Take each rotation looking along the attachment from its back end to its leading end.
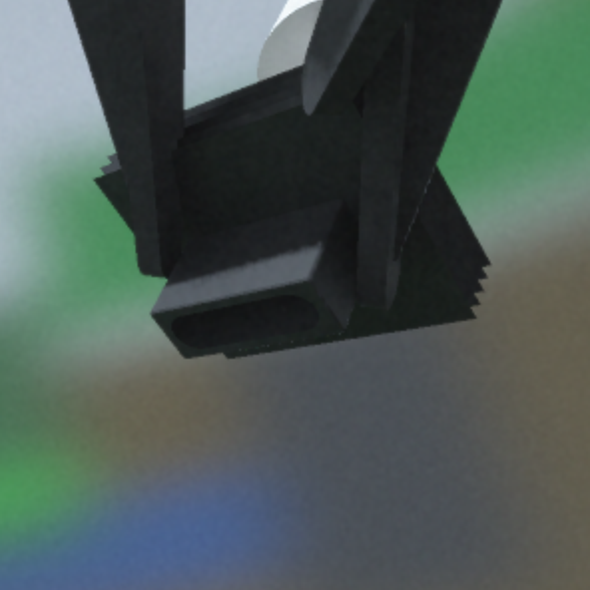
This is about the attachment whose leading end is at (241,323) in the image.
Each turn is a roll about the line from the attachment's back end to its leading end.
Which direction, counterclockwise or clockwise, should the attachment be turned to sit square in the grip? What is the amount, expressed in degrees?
25 deg counterclockwise
